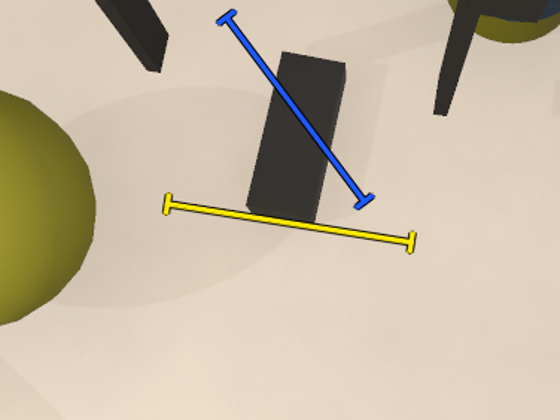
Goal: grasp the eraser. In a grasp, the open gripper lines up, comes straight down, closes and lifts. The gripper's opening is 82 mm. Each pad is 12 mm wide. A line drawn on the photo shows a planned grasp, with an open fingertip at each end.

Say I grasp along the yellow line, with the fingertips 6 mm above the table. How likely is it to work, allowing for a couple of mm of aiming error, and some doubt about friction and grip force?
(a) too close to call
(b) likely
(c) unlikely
b
